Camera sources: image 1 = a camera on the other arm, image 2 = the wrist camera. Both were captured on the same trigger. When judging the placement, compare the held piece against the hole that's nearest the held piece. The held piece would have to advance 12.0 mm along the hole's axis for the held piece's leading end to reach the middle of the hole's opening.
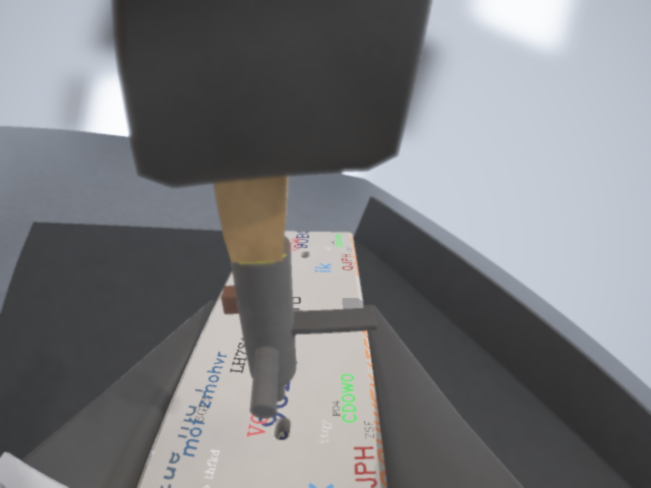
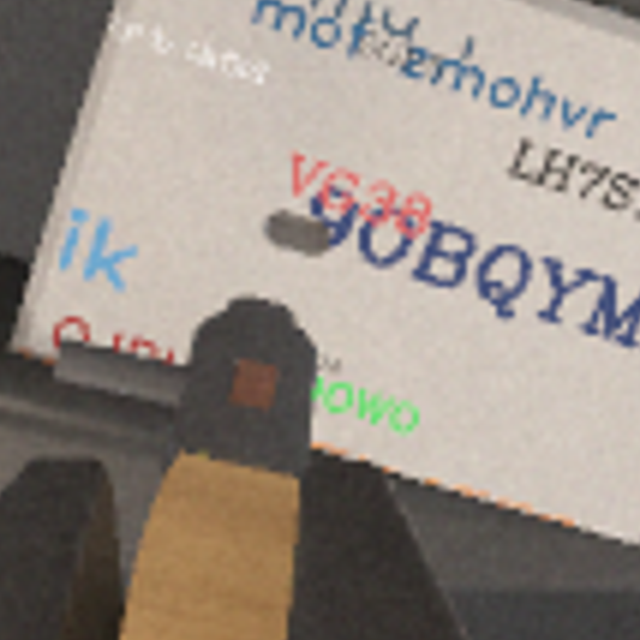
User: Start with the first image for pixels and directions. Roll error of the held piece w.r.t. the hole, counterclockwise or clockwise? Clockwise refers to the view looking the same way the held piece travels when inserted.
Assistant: counterclockwise

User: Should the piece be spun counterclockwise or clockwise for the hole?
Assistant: Clockwise

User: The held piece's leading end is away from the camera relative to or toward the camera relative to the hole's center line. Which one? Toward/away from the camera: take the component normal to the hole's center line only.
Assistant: toward

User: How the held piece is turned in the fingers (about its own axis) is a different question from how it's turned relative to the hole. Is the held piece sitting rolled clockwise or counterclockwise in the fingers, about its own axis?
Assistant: clockwise
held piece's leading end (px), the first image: [276, 390]
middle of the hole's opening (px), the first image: [282, 428]
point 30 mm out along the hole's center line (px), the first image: [260, 261]
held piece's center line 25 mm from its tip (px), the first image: [256, 197]
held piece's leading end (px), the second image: [260, 315]
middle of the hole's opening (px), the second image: [297, 233]
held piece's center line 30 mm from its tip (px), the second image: [213, 614]
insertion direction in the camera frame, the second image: [-0.01, -0.34, 0.94]
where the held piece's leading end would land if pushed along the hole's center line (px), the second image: [274, 232]
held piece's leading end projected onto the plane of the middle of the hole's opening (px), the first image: [283, 435]
